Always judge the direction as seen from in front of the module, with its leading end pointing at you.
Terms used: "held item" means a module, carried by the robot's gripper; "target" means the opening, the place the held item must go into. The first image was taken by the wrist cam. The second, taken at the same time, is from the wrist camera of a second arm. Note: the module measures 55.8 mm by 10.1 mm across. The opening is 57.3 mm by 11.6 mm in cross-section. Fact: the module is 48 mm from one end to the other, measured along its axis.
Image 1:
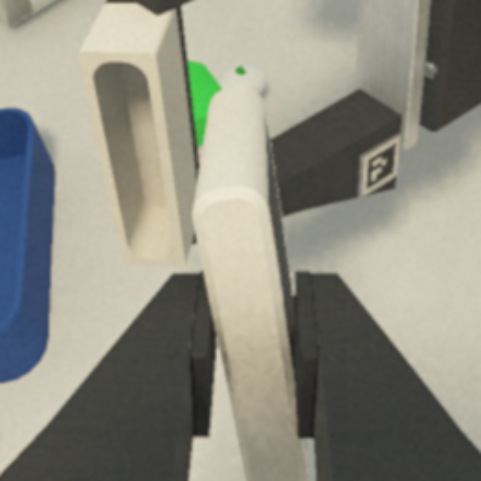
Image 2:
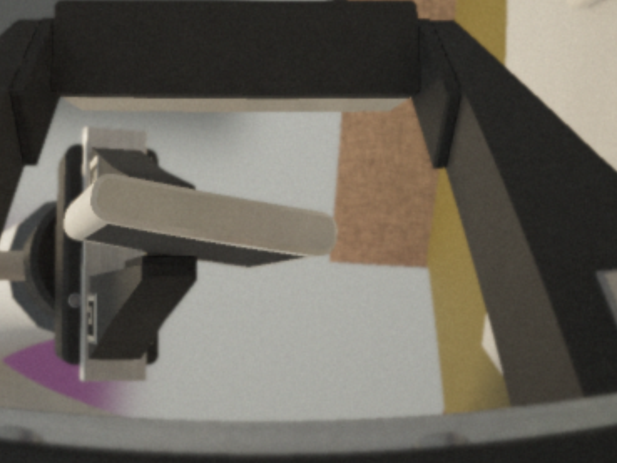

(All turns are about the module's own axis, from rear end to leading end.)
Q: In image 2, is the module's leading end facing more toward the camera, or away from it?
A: Toward
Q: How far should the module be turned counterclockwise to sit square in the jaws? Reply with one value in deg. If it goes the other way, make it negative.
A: 9
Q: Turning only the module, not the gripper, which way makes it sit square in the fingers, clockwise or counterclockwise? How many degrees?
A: 9° counterclockwise
